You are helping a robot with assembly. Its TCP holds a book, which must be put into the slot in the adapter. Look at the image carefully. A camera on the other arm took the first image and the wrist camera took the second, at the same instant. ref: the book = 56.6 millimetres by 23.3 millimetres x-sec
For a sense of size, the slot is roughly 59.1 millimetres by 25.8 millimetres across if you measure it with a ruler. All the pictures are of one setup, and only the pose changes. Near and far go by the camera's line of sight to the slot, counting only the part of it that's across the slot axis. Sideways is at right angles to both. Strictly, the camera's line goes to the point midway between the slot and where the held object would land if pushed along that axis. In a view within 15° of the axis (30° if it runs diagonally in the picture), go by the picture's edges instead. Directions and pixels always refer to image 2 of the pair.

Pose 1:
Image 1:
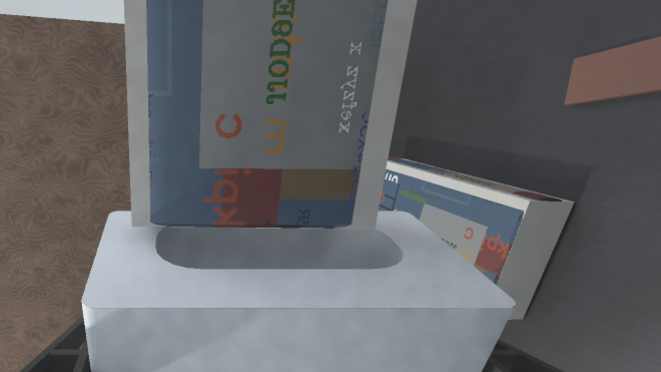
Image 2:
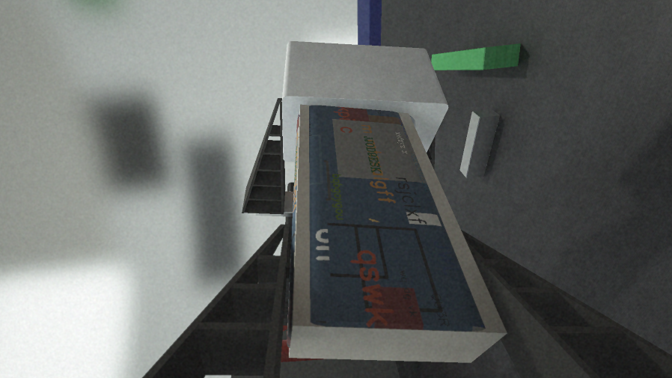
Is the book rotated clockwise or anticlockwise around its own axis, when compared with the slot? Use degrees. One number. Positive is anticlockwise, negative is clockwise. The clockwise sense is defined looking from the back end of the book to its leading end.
-2
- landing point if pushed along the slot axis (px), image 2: (349, 121)

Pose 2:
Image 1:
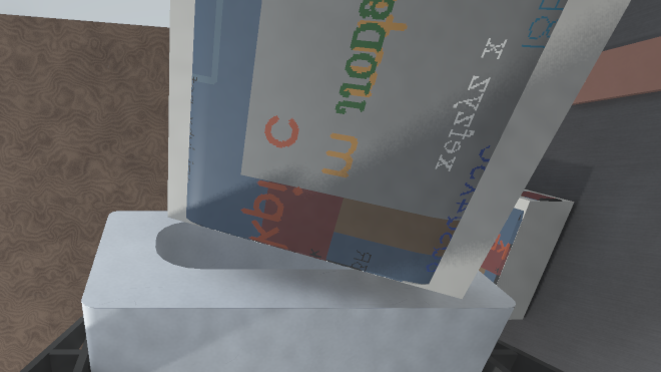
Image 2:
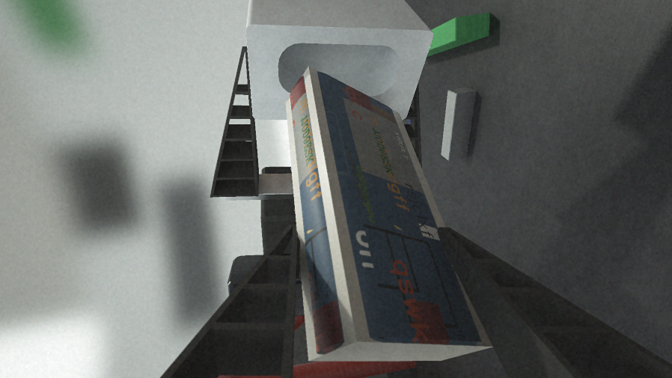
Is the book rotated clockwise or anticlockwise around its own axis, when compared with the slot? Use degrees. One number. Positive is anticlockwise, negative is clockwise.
-28
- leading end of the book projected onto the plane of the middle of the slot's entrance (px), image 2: (340, 96)

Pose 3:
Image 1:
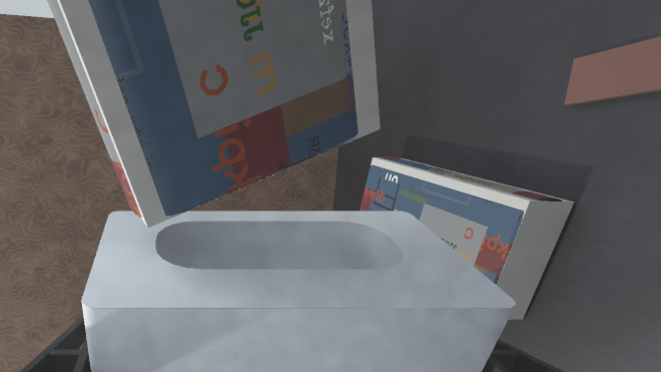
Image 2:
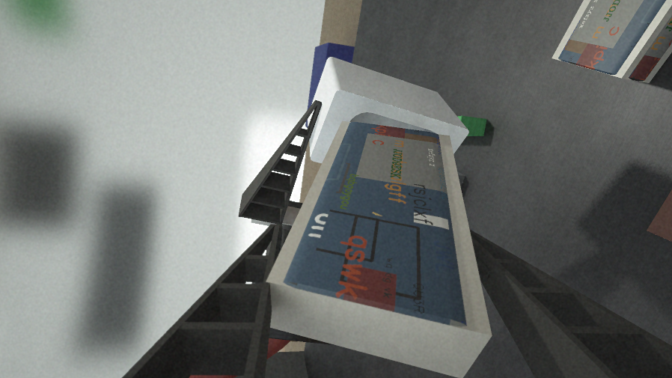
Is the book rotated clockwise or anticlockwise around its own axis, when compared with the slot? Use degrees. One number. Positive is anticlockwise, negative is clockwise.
17
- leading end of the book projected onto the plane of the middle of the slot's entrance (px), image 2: (382, 130)

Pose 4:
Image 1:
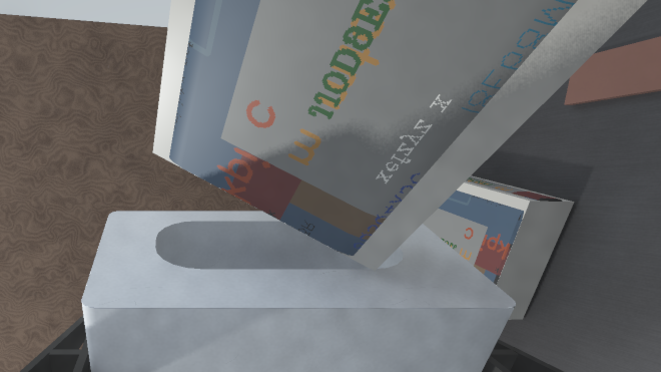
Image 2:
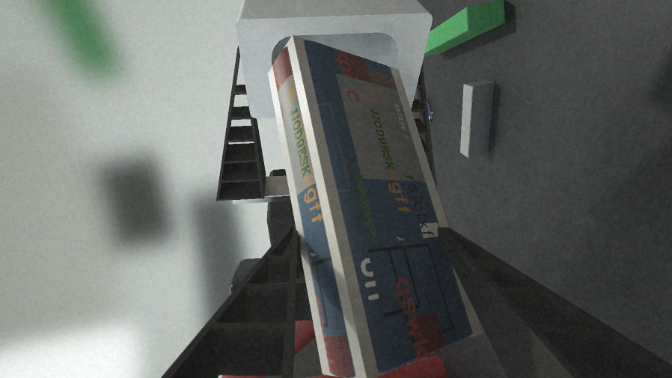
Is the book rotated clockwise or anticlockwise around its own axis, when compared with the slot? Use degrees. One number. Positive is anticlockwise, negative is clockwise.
-29
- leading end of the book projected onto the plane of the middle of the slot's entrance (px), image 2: (332, 57)

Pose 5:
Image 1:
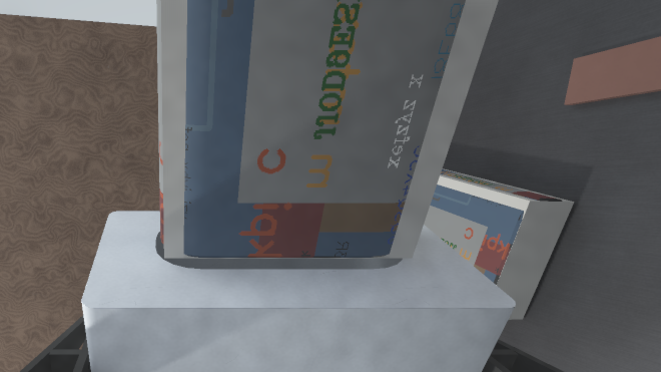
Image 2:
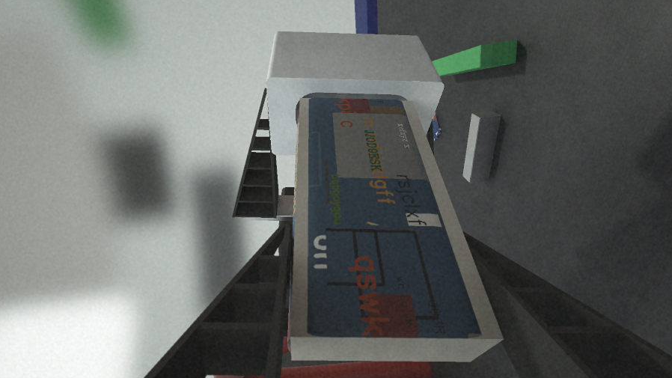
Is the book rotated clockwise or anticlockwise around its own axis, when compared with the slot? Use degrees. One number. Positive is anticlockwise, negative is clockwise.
0
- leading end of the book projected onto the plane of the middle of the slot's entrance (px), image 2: (352, 116)

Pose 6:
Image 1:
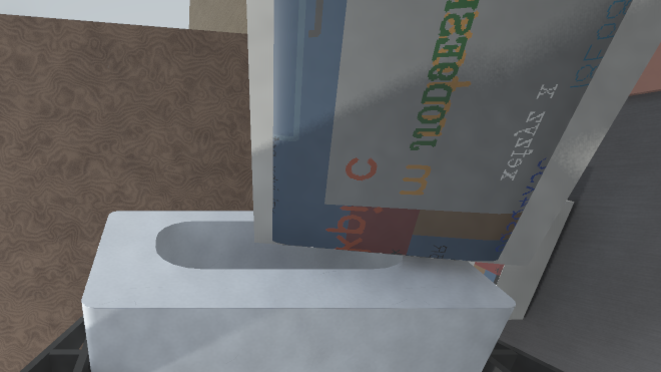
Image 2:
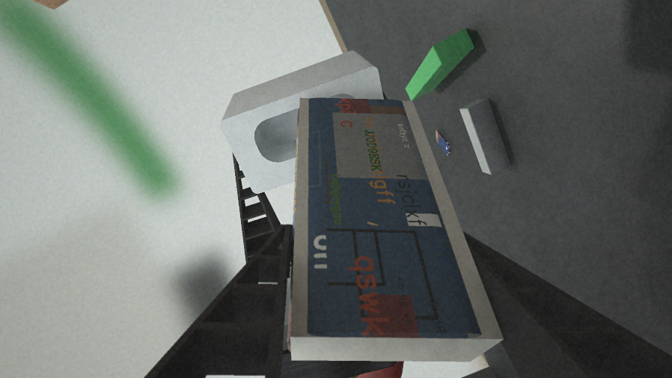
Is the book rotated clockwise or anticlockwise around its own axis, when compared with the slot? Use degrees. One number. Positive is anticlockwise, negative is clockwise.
-19
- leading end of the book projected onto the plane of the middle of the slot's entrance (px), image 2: (350, 114)
